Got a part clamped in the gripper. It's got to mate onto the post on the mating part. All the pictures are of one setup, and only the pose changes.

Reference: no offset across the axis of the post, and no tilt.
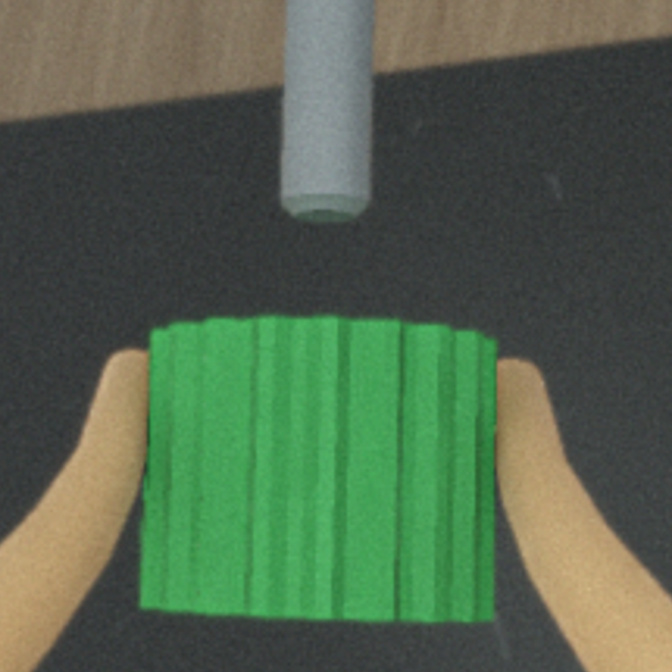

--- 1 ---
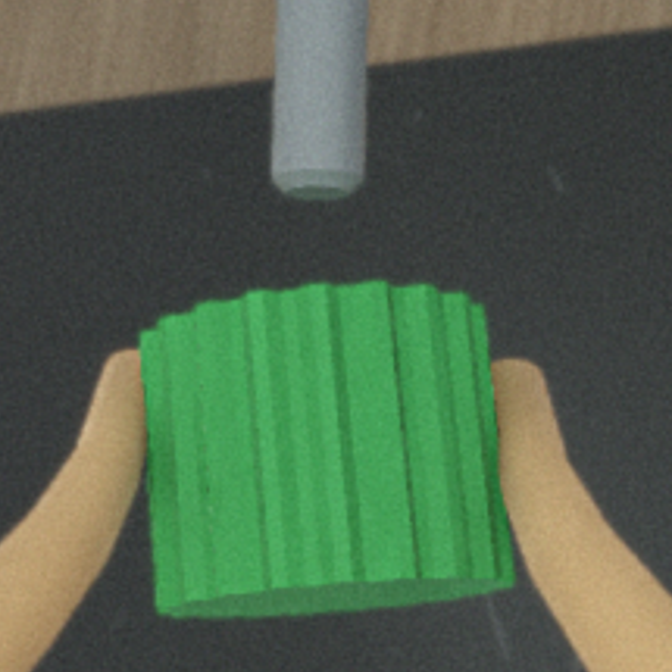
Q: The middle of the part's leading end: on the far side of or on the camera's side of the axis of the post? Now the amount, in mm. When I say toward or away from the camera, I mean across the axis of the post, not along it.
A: far side, 4.9 mm
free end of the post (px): (317, 193)
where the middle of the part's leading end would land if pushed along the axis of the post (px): (313, 207)
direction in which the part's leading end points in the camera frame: [-0.07, -0.97, 0.22]

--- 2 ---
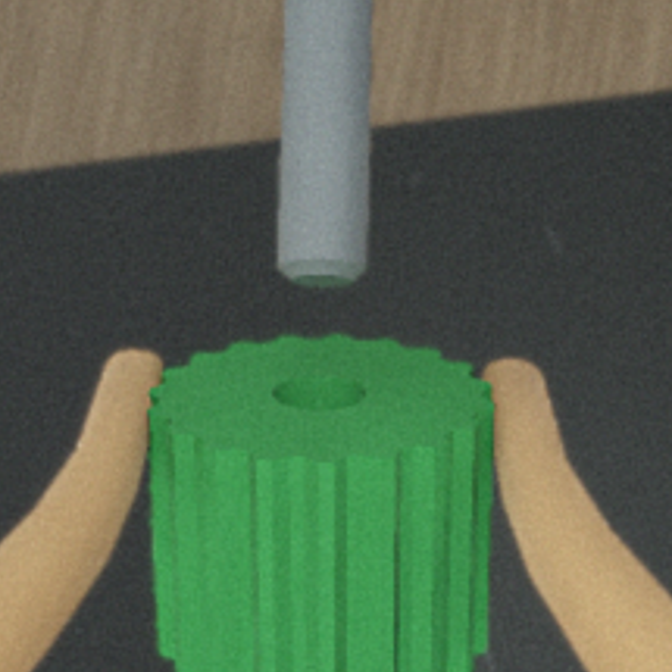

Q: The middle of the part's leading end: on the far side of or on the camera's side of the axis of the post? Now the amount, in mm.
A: 0.0 mm
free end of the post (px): (321, 280)
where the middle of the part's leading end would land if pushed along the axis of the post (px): (321, 280)
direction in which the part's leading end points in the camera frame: [-0.03, -0.93, -0.35]

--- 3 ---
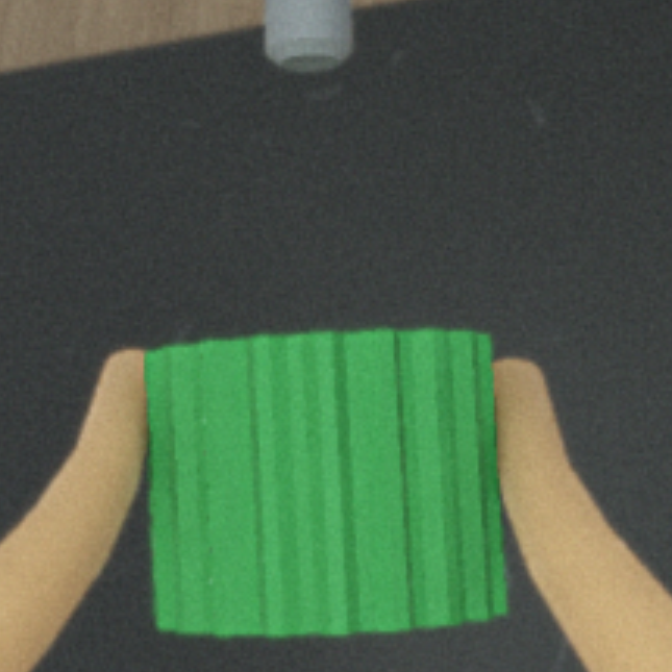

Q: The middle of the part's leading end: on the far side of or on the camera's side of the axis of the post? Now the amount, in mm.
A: camera's side, 1.5 mm
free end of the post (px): (309, 63)
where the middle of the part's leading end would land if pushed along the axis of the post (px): (309, 57)
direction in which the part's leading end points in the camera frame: [-0.05, -1.00, 0.06]
